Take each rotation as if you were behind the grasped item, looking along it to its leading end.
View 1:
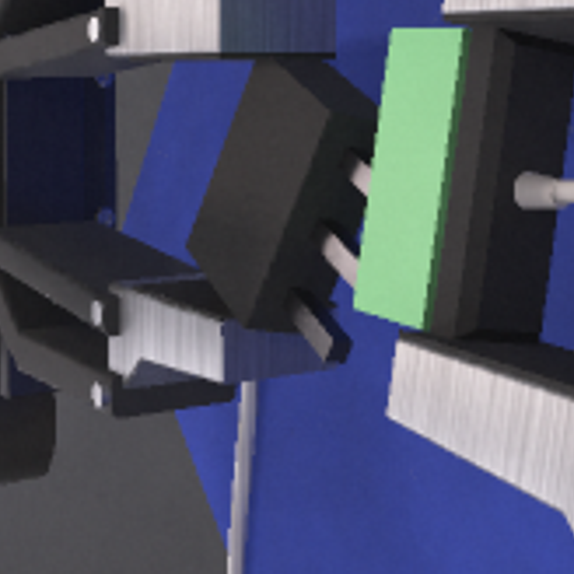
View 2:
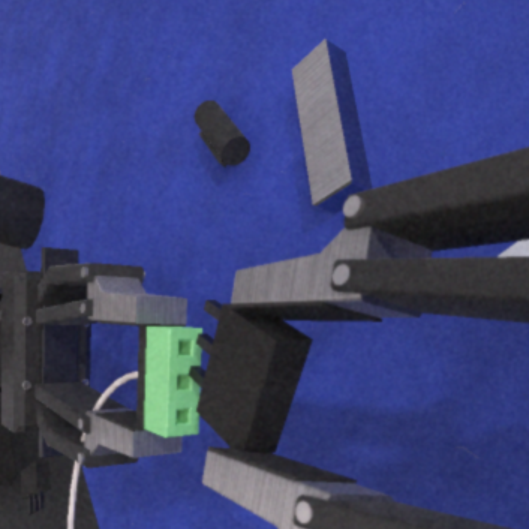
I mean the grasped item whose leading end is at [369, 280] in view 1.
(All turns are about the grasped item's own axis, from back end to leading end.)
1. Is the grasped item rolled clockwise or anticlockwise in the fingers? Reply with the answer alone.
anticlockwise

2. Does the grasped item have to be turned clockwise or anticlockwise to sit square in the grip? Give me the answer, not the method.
clockwise
